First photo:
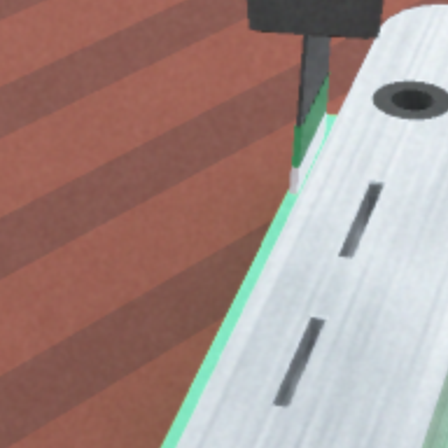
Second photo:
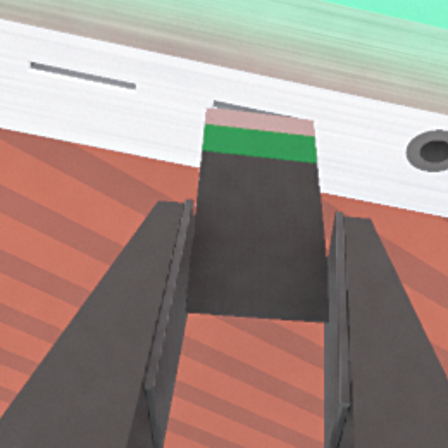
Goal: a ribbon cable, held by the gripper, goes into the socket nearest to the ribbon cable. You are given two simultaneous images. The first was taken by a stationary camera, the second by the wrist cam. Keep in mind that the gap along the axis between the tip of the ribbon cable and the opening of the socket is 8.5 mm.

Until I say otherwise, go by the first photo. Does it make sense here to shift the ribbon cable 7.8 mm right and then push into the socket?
Not yet. Tilt the ribbon cable's back end 2.2° left and 4.5° to the near side, pivoting on its tip. Twist it 2.3° clockwise, as seen from its back end. Then make that move, and guide it straight in.
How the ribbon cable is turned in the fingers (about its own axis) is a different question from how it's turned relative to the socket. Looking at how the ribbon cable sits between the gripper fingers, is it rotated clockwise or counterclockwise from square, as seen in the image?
Clockwise
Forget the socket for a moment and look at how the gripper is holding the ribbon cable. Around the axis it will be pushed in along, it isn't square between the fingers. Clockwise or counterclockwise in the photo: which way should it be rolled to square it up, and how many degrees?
counterclockwise, 7.6 degrees
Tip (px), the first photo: (307, 164)
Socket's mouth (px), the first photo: (361, 218)
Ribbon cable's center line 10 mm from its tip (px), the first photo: (312, 98)
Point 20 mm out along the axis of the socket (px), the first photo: (367, 92)
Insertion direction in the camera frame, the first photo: [-0.03, 0.86, 0.52]
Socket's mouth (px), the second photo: (263, 115)
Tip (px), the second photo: (260, 115)
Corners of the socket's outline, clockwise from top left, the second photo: (213, 100), (315, 122), (312, 129), (212, 108)
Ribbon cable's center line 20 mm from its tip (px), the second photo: (260, 208)
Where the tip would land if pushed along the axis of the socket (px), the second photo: (263, 85)
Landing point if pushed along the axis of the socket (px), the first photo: (305, 216)
